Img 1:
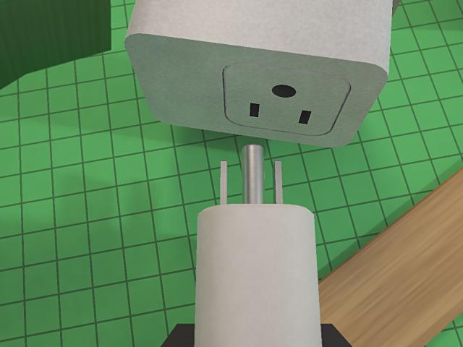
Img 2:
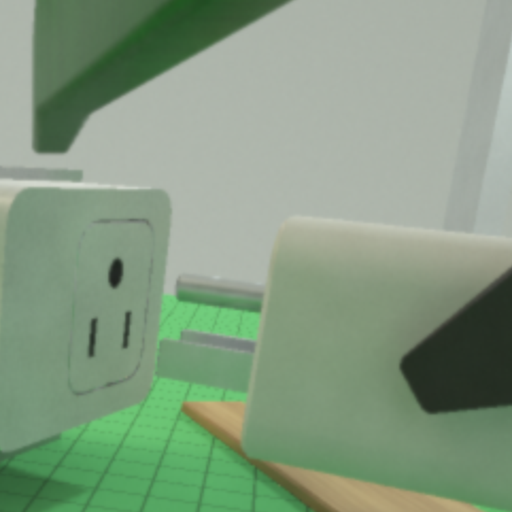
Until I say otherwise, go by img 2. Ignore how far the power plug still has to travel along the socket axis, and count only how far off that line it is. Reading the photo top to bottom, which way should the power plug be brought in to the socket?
Toward the top

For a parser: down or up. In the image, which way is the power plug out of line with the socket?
down

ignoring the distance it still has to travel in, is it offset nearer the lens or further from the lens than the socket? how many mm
nearer the lens, 5 mm

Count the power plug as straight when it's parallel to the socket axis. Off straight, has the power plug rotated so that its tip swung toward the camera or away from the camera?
Toward the camera
